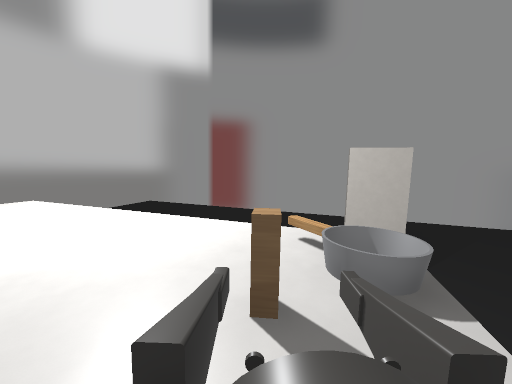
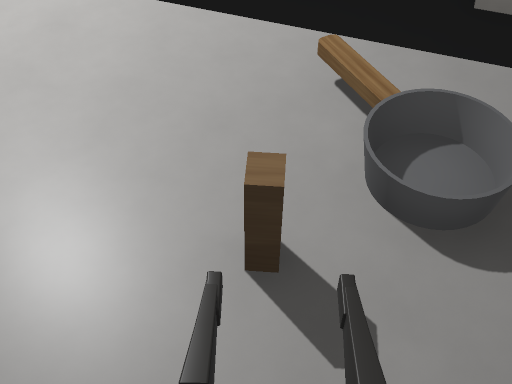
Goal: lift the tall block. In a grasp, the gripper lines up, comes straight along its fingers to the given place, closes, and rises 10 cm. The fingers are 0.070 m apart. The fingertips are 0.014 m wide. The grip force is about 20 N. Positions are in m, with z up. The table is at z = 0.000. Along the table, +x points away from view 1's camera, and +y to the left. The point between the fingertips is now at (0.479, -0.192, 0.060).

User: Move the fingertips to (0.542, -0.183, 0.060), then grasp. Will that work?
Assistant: Yes.

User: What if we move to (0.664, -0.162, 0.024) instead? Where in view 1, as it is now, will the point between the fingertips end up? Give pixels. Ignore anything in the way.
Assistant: (247, 240)

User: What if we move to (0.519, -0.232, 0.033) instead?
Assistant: (325, 288)

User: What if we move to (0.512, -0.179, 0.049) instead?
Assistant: (263, 272)

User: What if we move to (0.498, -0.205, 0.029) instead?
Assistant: (297, 307)
